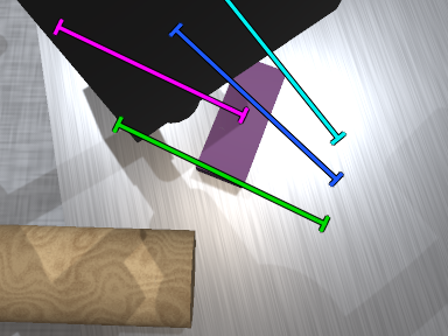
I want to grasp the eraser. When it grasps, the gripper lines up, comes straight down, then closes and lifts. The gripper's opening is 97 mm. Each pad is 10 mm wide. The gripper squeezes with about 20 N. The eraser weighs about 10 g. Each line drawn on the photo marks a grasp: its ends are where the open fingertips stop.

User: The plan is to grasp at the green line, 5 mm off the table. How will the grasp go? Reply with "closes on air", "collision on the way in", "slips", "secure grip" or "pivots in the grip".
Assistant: secure grip
